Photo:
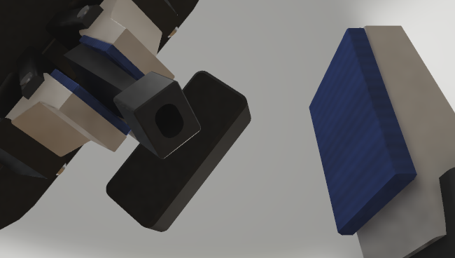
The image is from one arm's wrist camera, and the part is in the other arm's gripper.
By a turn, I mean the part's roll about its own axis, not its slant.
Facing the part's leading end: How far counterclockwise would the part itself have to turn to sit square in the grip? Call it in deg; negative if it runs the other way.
17

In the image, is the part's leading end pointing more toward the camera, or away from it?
Toward

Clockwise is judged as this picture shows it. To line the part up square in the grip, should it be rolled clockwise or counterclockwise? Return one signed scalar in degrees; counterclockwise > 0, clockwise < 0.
17

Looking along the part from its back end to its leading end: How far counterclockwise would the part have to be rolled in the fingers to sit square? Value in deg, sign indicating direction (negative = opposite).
-17

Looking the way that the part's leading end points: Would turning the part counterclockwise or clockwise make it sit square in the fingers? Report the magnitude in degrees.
Clockwise, 17 degrees
